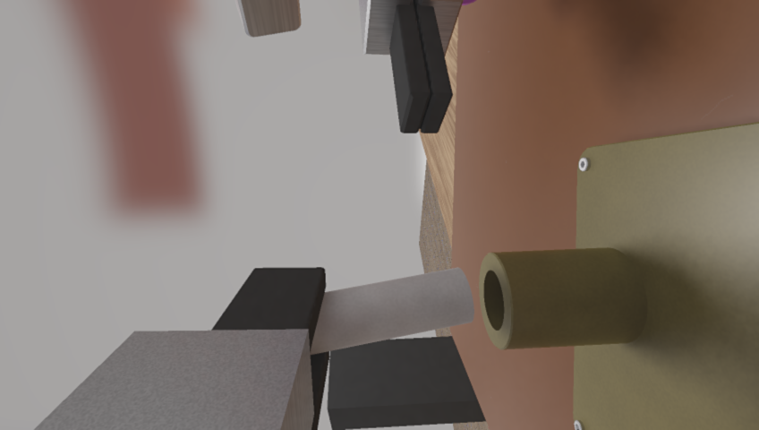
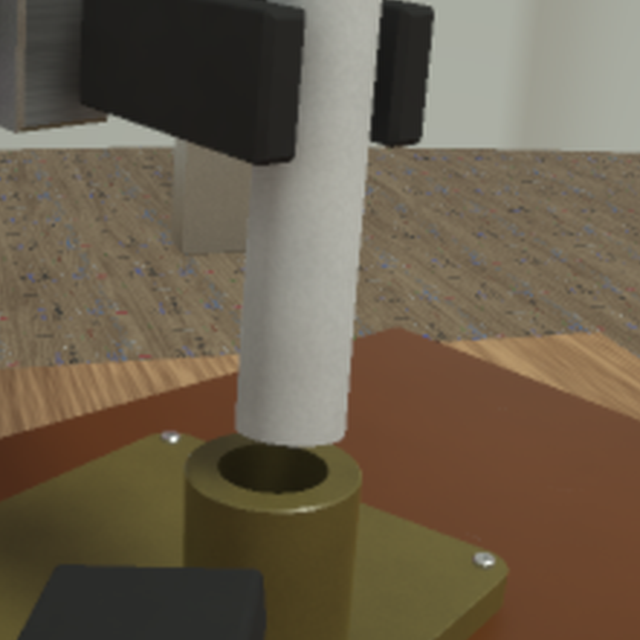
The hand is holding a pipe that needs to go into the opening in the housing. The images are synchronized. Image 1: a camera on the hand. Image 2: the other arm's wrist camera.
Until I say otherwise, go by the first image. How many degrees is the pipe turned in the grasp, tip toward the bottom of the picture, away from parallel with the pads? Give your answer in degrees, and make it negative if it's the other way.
-7

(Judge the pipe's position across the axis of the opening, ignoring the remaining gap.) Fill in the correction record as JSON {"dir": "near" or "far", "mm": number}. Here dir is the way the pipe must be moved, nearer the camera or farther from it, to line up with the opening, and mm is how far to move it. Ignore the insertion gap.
{"dir": "near", "mm": 3.0}

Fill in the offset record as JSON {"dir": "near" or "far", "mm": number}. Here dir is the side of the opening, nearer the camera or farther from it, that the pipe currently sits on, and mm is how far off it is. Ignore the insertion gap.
{"dir": "far", "mm": 3.0}

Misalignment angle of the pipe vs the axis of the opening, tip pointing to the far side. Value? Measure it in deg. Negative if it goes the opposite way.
2

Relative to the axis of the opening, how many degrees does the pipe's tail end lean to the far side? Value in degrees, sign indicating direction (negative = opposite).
-2

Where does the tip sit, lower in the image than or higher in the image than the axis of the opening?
Higher

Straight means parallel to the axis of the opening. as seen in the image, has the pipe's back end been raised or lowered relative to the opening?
it's been lowered.

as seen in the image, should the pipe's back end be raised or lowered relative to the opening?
it should be raised.
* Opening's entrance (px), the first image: [493, 299]
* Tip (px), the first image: [463, 294]
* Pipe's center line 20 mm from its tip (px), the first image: [398, 307]
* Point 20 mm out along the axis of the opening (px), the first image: [424, 303]
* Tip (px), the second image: [290, 429]
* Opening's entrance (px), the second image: [273, 467]
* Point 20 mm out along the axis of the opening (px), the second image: [279, 344]
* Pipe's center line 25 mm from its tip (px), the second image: [302, 261]
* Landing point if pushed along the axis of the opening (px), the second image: [287, 476]
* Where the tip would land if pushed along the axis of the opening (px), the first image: [489, 293]
